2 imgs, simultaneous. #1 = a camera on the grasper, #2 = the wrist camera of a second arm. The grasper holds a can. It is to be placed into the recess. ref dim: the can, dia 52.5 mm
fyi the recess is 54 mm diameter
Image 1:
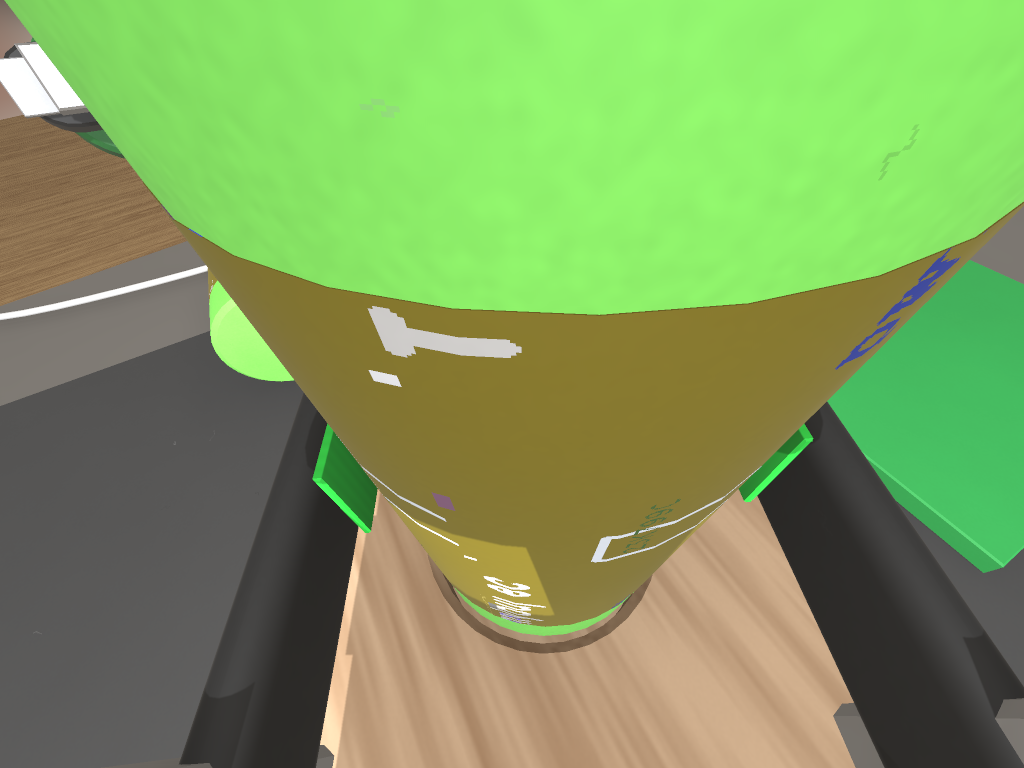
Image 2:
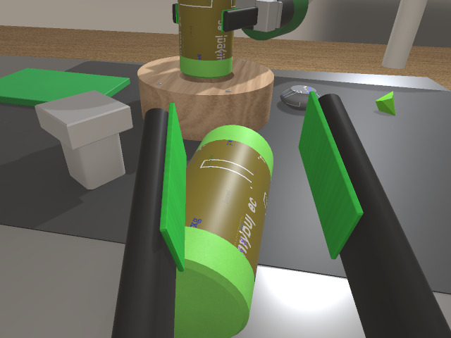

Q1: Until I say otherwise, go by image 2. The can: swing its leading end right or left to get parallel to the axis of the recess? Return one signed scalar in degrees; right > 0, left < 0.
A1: 0

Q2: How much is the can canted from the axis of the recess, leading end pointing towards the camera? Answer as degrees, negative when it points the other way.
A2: 1

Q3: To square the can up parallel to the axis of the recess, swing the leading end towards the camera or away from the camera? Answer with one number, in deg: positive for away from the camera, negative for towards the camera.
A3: 1

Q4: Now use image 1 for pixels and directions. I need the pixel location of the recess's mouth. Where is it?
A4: [539, 516]

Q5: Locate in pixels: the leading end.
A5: [540, 513]

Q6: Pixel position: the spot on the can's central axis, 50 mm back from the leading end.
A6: [545, 396]

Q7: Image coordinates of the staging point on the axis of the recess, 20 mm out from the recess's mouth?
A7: [540, 483]

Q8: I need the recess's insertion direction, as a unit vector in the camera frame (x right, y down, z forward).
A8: [0.05, 0.62, 0.79]

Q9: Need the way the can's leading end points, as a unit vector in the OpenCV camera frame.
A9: [0.04, 0.60, 0.80]

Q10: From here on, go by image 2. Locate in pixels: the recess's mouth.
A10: [206, 74]

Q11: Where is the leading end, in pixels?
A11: [205, 71]

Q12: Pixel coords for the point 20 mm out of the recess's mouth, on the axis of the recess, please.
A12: [206, 53]

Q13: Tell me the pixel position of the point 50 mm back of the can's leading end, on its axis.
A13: [206, 17]

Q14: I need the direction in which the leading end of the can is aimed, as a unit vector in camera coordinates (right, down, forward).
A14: [-0.04, 0.85, 0.53]

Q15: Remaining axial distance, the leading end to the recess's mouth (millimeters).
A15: 2.6 mm

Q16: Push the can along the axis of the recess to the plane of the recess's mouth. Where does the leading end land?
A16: [205, 74]

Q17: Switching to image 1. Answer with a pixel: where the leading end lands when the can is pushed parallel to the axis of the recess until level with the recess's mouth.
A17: [540, 516]
